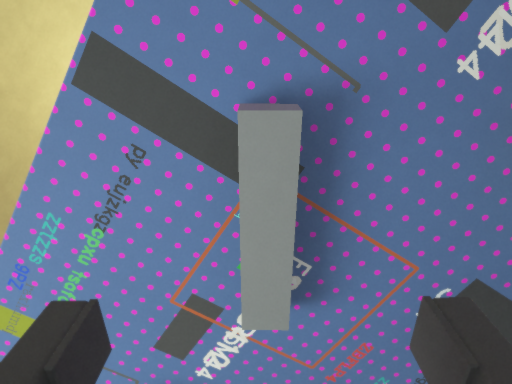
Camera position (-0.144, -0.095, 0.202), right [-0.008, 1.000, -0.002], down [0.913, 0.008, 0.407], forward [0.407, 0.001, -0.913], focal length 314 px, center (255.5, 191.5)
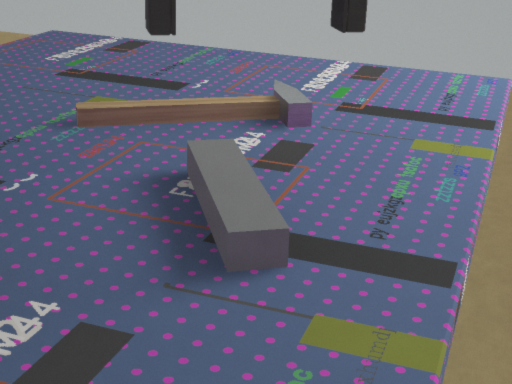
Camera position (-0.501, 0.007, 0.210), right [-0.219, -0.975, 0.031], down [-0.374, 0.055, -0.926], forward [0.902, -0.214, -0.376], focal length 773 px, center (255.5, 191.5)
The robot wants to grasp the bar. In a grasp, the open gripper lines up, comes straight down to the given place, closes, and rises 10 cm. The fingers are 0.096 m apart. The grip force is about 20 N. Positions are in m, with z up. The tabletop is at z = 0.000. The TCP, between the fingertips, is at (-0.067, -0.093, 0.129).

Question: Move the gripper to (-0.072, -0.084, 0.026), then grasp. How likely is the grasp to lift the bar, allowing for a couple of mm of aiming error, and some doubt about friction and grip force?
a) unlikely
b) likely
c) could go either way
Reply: c
